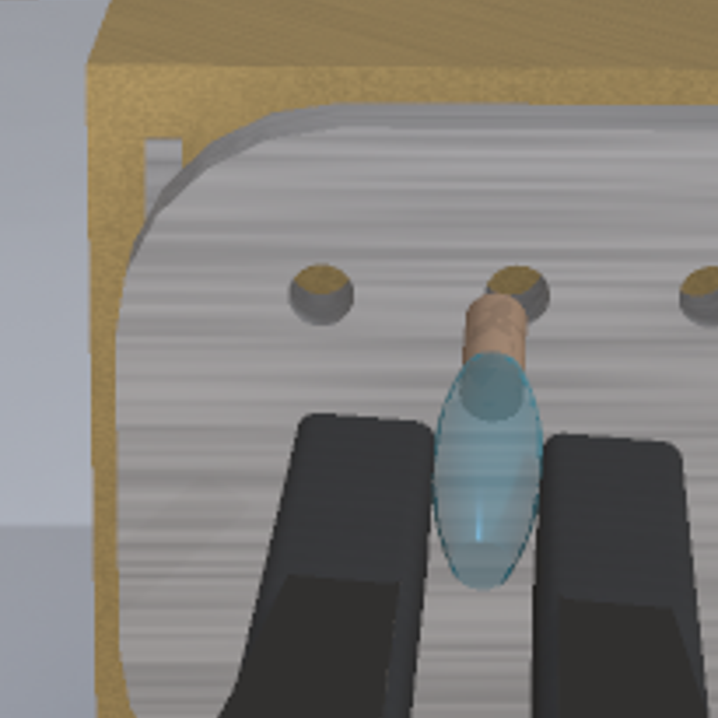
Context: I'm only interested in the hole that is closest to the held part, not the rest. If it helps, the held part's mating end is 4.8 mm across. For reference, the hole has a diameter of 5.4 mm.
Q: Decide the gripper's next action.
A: Swing the held part's back end 8 deg to the right and 8 deg nearer to the camera, pivoting on its tip. Shift the held part 1.9 mm to the right and 1.6 mm further from the camera. Then push it straight in.

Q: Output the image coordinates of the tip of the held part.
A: (496, 317)

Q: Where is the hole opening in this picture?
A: (517, 296)

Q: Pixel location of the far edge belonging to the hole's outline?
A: (522, 326)

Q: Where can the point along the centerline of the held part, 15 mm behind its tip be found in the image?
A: (488, 439)

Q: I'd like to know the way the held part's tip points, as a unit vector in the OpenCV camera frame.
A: [0.08, -0.37, 0.93]

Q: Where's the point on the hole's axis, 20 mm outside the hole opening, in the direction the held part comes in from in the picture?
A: (540, 414)

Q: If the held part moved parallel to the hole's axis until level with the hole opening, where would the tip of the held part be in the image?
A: (490, 282)

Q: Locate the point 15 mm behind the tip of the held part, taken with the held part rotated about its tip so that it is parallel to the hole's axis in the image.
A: (511, 409)
